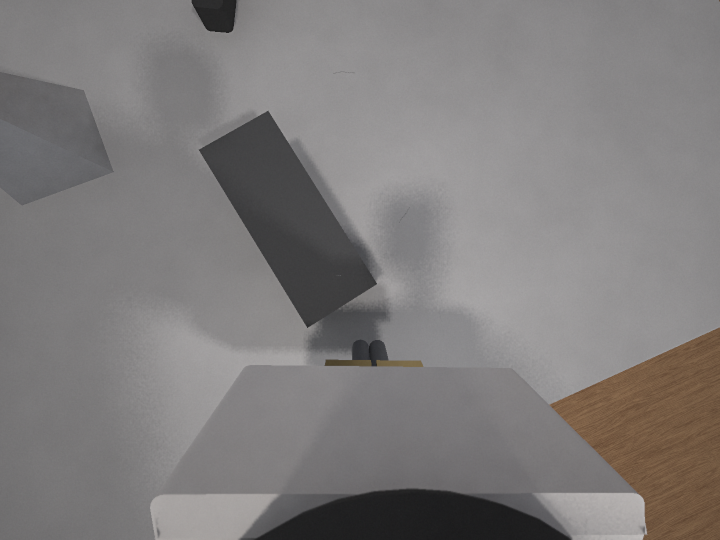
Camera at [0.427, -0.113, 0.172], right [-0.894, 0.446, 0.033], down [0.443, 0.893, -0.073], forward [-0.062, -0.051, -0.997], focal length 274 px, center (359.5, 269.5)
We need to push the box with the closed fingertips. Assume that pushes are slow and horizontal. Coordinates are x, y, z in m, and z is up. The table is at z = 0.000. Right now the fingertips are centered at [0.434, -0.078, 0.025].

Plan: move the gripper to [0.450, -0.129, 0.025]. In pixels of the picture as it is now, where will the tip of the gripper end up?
[299, 283]

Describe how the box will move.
It slides, and turns clockwise by about 15° (seen from above).
